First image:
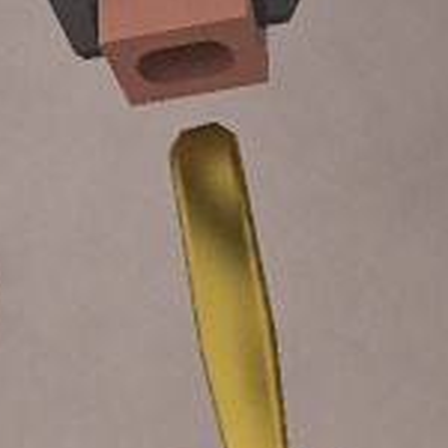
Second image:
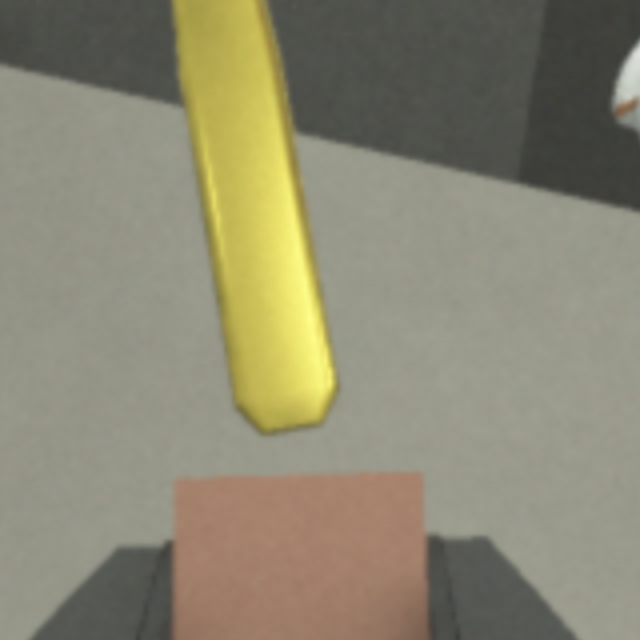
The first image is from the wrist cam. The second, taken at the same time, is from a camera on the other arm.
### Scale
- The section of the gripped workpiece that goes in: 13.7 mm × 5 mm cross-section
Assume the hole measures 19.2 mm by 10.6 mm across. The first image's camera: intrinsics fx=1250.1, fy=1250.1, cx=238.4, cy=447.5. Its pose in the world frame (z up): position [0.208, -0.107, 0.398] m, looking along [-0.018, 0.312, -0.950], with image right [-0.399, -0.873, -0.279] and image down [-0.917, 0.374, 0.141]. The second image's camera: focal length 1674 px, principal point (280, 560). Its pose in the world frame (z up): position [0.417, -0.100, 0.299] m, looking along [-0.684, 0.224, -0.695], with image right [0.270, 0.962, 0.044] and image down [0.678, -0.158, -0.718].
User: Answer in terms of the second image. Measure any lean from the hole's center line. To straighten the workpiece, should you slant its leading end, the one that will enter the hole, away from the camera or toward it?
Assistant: toward
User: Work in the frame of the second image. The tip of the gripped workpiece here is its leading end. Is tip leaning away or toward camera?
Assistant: away
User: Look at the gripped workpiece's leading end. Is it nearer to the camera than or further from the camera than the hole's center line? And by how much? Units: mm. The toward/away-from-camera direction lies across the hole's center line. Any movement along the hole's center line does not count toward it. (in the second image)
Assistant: further, 5.4 mm
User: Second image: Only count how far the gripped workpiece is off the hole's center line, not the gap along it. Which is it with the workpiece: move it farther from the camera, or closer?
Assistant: Move it closer to the camera, 5.4 mm.
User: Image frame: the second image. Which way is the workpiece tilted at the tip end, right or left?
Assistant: Right
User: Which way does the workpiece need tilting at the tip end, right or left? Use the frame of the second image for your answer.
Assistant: Left
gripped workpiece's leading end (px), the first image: (200, 131)
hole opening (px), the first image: (185, 63)
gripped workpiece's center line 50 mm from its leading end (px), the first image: (238, 344)
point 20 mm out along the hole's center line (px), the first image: (187, 151)
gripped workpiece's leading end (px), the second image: (292, 428)
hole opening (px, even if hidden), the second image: (301, 504)
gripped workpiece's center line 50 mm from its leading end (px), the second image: (229, 67)
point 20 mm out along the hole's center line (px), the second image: (299, 352)
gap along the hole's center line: 12.0 mm
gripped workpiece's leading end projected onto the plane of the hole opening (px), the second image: (293, 519)
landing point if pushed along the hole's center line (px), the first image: (199, 79)
